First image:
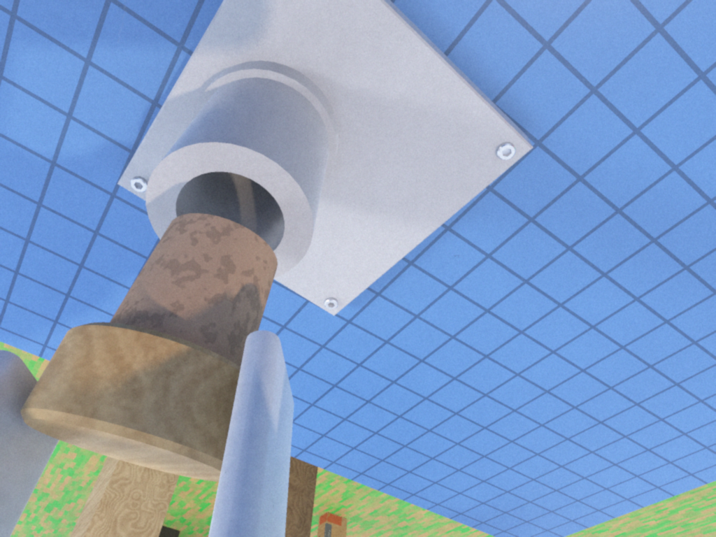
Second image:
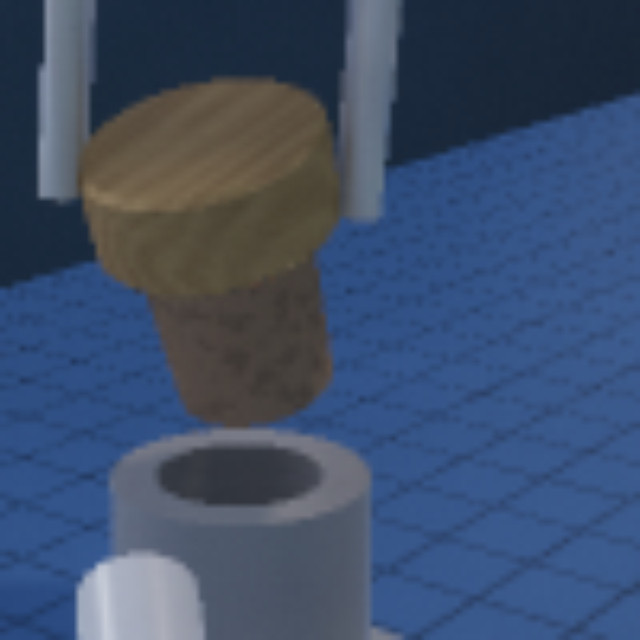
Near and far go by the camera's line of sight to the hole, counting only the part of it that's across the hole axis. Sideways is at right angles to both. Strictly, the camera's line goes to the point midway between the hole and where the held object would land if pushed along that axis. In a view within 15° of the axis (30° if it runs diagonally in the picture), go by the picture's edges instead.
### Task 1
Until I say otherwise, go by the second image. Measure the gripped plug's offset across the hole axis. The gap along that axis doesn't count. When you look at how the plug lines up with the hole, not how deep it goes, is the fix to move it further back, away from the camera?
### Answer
No
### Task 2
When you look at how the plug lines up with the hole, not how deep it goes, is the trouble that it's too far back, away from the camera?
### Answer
Yes
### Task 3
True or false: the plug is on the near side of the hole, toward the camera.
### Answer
False
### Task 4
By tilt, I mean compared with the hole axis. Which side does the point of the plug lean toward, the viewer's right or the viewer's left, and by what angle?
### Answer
The viewer's right, 10°
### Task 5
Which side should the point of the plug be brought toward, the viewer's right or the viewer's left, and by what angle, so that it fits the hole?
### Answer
The viewer's left, 10°
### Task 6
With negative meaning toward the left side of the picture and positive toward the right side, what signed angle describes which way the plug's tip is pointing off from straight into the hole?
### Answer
+10°
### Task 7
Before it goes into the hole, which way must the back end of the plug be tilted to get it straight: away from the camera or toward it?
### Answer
The back end must be tilted 17° away from the camera.
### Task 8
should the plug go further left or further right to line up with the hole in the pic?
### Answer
further left
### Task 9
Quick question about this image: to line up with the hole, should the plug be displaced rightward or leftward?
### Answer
It should be displaced leftward.
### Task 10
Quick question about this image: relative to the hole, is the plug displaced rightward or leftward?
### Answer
It's displaced rightward.
